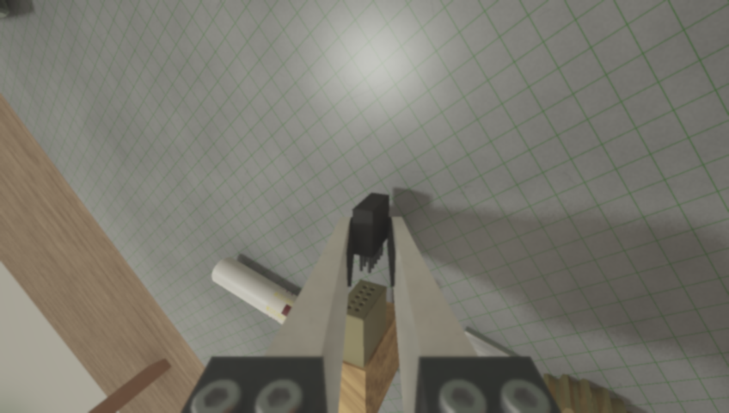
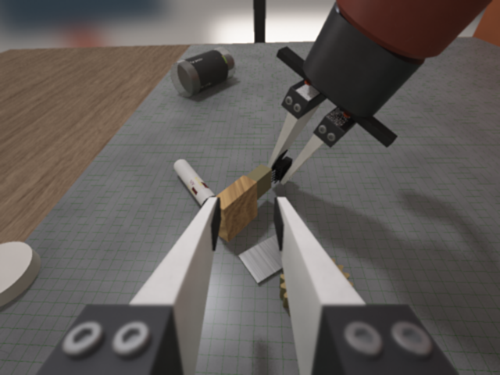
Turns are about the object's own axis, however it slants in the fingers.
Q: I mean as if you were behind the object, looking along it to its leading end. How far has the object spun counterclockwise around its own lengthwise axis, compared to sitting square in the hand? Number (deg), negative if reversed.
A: -22
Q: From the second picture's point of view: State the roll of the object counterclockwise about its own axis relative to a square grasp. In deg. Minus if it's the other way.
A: 22
